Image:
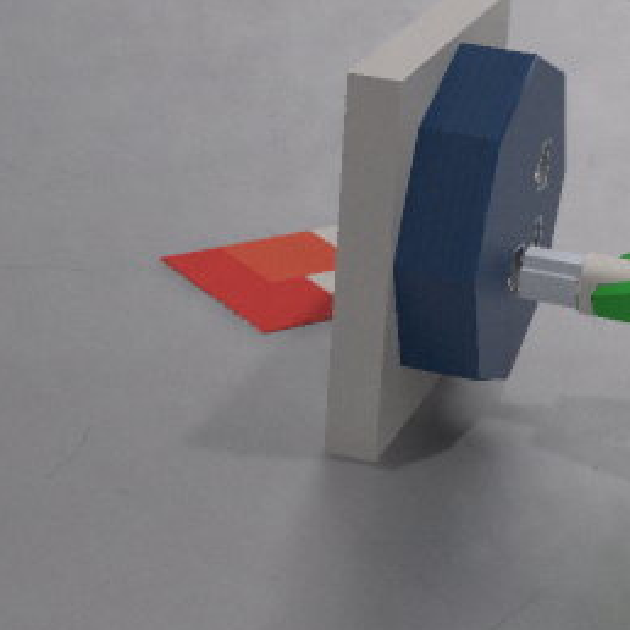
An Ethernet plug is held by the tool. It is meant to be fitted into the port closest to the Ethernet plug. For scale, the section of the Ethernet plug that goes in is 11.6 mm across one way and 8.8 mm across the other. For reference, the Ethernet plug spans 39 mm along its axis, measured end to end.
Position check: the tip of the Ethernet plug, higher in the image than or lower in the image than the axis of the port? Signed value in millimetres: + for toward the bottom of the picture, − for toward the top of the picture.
0

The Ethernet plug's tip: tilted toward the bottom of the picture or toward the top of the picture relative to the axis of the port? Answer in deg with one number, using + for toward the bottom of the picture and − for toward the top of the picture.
0

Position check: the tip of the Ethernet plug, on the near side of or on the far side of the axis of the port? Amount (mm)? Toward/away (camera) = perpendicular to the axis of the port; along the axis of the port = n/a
Can't tell exactly from this view: probably between 5 mm to the near side and 7 mm to the far side. A closer look or another angle would help.

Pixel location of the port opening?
x=517, y=270

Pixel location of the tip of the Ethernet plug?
x=524, y=271

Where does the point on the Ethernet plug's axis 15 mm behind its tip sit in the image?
x=582, y=282

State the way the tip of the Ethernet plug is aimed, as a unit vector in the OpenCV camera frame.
[-0.95, -0.18, 0.26]

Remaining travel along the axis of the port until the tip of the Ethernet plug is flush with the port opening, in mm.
2 mm

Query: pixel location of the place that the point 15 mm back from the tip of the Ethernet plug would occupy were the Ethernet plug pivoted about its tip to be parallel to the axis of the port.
x=582, y=282

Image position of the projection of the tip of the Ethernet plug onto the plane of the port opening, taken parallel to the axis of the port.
x=517, y=270

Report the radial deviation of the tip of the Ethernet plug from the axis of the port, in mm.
0 mm
